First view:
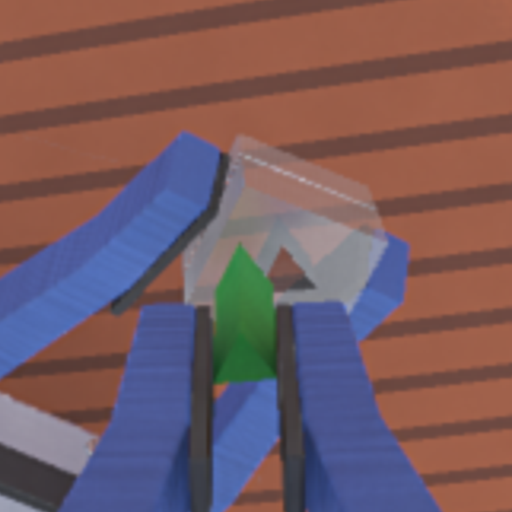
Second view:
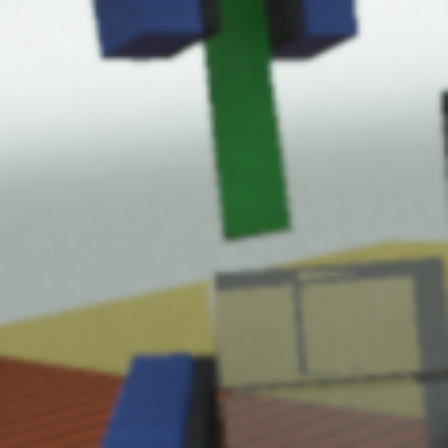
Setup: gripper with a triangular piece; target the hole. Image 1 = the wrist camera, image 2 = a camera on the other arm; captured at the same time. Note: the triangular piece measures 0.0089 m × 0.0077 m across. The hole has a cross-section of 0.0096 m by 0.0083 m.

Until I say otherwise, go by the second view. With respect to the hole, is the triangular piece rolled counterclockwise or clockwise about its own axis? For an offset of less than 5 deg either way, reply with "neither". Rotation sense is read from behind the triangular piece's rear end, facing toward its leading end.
neither
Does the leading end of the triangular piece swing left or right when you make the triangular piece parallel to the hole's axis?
left
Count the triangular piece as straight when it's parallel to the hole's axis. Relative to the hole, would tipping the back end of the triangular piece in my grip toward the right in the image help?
Yes
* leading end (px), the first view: [242, 272]
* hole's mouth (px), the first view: [285, 276]
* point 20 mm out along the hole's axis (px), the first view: [295, 338]
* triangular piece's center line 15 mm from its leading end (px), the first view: [243, 317]
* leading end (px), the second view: [247, 235]
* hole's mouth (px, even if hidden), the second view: [319, 274]
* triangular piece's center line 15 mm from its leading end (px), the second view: [232, 106]
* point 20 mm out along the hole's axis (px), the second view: [305, 101]
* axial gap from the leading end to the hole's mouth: 5.0 mm
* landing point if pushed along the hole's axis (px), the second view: [250, 280]
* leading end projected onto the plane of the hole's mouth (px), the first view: [240, 257]
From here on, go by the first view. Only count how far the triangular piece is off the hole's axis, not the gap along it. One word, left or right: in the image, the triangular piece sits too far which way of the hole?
left
